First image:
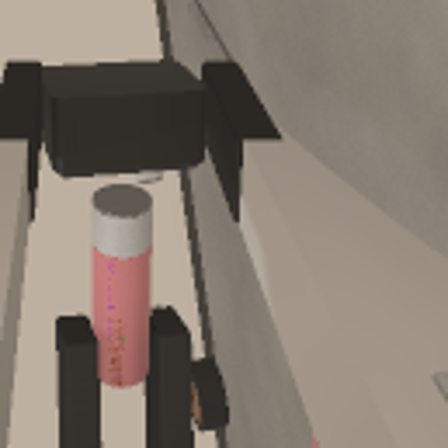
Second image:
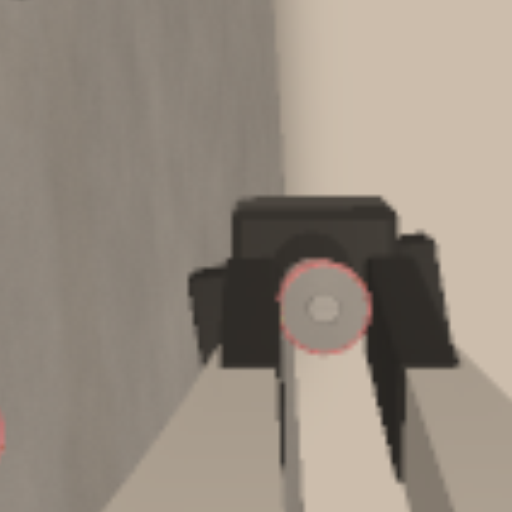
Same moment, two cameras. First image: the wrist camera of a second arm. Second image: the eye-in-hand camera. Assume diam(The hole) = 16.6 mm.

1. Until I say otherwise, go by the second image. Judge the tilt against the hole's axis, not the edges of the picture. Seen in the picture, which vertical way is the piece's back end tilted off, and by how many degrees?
Up, 10°
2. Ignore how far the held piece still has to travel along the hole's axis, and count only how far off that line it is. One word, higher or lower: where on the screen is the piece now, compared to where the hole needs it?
lower
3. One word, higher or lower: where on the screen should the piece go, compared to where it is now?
higher
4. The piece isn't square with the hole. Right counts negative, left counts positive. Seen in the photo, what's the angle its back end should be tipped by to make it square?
-2°
